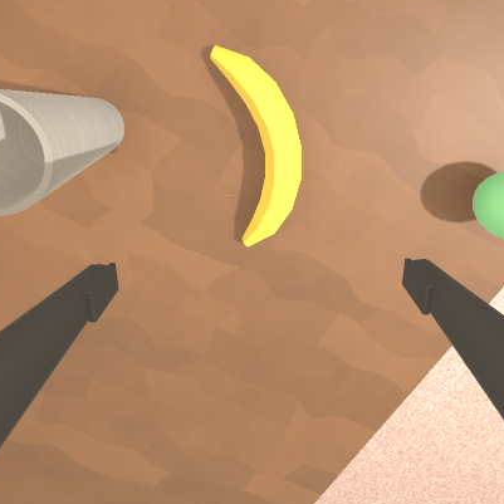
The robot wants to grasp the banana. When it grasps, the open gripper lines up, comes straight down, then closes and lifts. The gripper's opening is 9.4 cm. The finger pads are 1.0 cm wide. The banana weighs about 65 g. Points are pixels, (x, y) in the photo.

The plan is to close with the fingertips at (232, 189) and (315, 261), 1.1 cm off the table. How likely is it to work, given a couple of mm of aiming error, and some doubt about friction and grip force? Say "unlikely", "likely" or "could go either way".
could go either way
